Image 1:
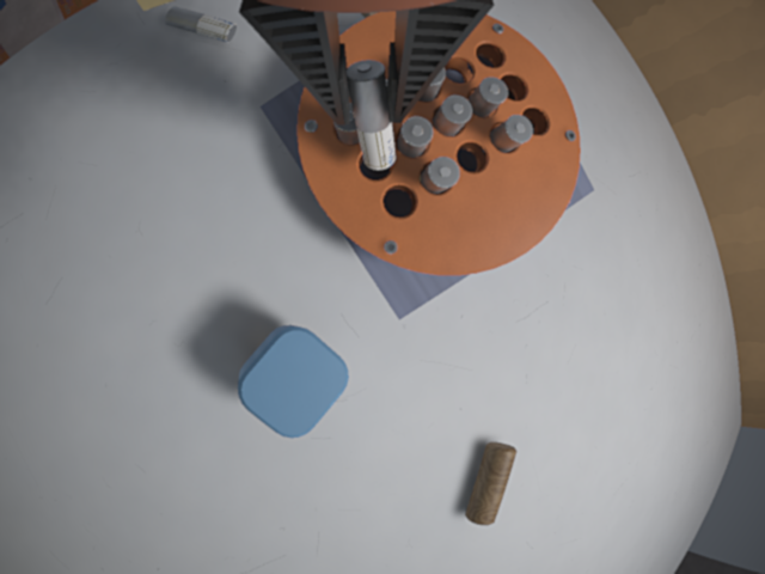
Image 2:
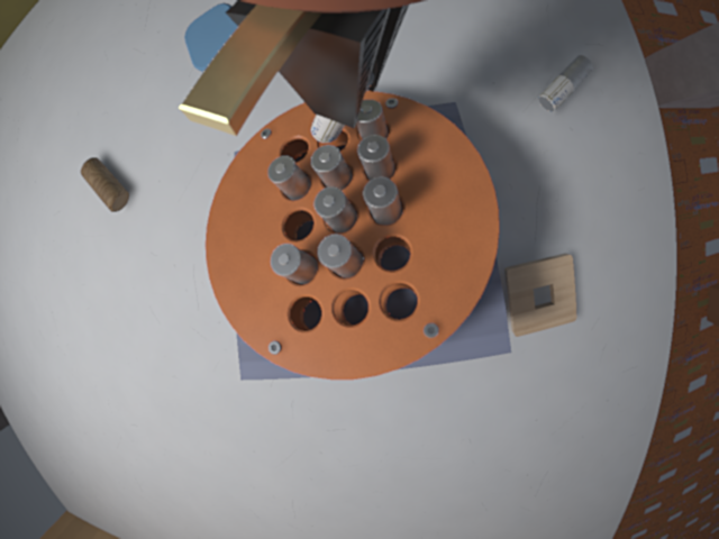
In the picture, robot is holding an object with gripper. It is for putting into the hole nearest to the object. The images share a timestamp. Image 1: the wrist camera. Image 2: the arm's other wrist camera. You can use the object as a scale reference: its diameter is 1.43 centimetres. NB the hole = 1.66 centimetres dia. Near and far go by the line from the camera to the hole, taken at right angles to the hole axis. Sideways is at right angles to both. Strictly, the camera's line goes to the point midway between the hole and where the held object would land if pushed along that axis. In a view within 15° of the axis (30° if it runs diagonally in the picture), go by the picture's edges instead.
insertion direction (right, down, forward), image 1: [-0.03, -0.15, 0.99]
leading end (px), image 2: [325, 130]
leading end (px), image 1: [379, 158]
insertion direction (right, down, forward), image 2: [0.20, 0.18, 0.96]
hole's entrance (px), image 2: [333, 140]
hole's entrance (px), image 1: [375, 163]
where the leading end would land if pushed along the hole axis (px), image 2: [331, 143]
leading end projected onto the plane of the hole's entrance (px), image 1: [378, 163]
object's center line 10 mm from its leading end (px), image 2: [329, 121]
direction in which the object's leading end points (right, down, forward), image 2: [-0.32, 0.07, 0.95]
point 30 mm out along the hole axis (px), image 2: [315, 107]
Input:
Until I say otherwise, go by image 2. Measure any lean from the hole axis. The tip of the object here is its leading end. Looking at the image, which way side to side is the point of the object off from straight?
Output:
Left
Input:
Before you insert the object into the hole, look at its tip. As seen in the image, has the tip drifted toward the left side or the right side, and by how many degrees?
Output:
The left side, 24.3 degrees
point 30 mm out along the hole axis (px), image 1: [376, 150]
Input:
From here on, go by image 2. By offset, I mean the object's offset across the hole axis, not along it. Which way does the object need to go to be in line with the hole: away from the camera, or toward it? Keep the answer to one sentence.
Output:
It needs to go away from the camera.
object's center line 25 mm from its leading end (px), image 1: [373, 118]
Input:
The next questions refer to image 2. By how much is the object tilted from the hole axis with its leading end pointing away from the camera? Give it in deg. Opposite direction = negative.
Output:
+19.6
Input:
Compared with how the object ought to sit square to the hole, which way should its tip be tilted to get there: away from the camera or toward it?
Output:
Toward it
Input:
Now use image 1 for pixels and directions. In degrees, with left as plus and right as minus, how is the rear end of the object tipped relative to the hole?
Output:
+7.3°
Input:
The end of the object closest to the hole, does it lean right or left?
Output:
It leans right.
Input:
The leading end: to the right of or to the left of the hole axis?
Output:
right
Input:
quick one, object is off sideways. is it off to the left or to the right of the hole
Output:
to the right
